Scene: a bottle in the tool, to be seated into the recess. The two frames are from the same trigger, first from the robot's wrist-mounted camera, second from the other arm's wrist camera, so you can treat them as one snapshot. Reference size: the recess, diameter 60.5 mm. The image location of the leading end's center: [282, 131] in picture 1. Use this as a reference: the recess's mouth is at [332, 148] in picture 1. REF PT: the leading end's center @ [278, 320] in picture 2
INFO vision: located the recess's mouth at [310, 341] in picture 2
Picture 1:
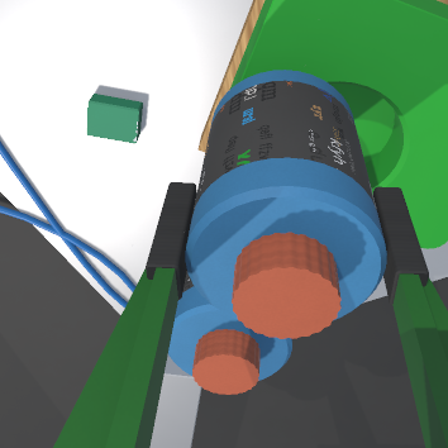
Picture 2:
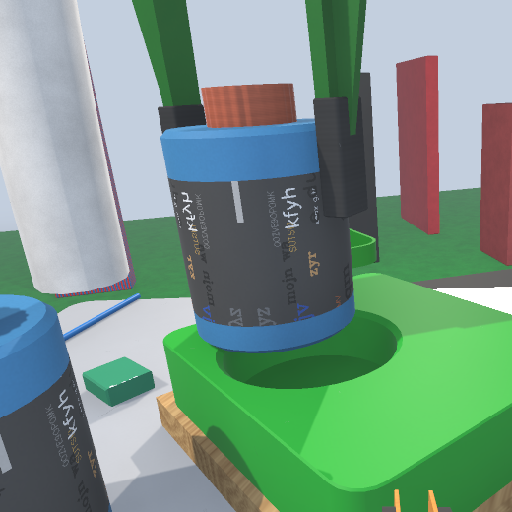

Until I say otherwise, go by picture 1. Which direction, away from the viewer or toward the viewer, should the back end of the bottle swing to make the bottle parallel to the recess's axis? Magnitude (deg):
1° toward

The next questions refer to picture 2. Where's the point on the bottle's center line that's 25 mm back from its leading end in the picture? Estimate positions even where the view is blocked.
[270, 257]

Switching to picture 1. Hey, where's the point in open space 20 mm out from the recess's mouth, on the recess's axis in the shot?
[338, 178]

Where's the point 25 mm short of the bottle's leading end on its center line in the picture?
[283, 168]

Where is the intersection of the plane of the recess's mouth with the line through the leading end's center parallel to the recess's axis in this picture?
[282, 129]

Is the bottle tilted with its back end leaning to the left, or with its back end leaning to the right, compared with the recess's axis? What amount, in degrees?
0°

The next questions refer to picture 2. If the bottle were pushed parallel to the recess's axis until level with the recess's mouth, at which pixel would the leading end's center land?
[279, 322]

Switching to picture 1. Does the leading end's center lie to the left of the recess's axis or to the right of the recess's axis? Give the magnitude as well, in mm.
20 mm left

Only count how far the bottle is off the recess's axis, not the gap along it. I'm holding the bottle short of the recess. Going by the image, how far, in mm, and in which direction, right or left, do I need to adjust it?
20 mm, right

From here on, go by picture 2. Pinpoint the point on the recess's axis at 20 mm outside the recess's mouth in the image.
[305, 288]

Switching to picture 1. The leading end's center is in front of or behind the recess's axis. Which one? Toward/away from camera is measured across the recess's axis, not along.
in front

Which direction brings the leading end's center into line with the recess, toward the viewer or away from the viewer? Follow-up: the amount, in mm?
12 mm away

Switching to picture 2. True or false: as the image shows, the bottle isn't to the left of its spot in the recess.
False

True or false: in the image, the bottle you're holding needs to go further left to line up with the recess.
False

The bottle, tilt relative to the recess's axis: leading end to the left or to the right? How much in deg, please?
0°

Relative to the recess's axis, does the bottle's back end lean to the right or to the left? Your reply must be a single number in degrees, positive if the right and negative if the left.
0

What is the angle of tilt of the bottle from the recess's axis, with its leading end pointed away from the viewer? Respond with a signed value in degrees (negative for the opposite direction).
0

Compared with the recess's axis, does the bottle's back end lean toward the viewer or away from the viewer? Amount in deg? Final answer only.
0°
